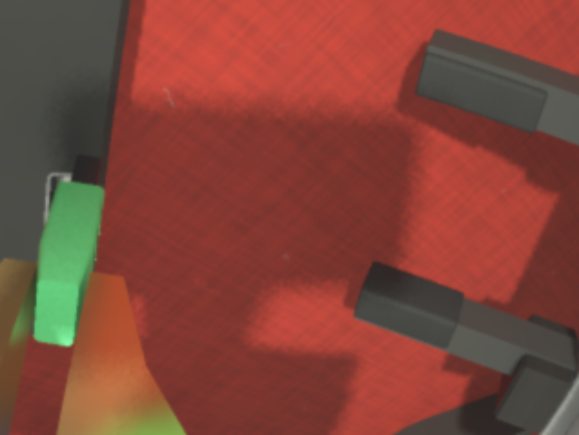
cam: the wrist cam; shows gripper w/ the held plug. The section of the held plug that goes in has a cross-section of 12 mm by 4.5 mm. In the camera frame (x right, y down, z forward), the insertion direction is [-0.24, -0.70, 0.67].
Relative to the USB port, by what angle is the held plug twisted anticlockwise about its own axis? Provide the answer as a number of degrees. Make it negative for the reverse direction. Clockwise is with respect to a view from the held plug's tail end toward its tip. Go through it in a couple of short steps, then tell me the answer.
Across its tip, its midline runs from (74, 181) to (98, 185)
Matched to the USB port, that would run from (74, 182) to (98, 185)
So it's rolled about 1° clockwise
Answer: -1
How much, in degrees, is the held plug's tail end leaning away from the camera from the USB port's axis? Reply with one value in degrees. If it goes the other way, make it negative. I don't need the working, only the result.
-6
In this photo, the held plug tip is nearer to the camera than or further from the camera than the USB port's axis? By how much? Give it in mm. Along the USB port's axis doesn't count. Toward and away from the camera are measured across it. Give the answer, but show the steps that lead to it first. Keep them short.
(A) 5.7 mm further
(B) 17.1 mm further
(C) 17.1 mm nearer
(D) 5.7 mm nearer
Tip at (86, 183), USB port at (62, 202)
Gap along the axis ≈ 3.2 mm
Pushed straight in, it lands at (84, 173)
Its miss has a component of 24.6 px nearer to the camera
Scale that way ≈ 4.31 px/mm
Offset = 24.6 / 4.31 = 5.7 mm
Answer: D
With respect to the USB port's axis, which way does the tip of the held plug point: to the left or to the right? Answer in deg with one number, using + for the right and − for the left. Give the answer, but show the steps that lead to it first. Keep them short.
Tip at (86, 183)
30 mm back along its center line: (60, 292)
If it were straight, that would be at (111, 301)
The difference has a component of 48.1 px to the left
At about 6.72 px/mm, that's 48.1 / 6.72 = 7.2 mm
Its tail end leans asin(7.2 / 30) = 14° that way, so its tip points to the right
Answer: 14
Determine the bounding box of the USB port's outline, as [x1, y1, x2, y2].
[47, 175, 77, 229]
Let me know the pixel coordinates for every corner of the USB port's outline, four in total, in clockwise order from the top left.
(50, 175), (77, 175), (72, 228), (47, 229)
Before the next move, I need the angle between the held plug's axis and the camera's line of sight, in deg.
33°
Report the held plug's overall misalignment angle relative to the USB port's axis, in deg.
15°
